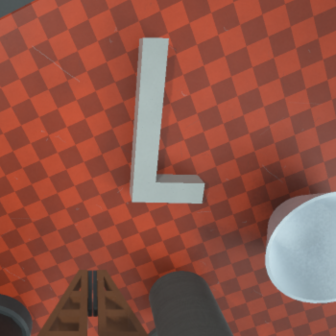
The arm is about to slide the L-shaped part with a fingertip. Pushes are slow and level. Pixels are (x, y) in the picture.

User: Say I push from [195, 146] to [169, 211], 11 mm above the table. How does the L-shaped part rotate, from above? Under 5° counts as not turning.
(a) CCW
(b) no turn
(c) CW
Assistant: c
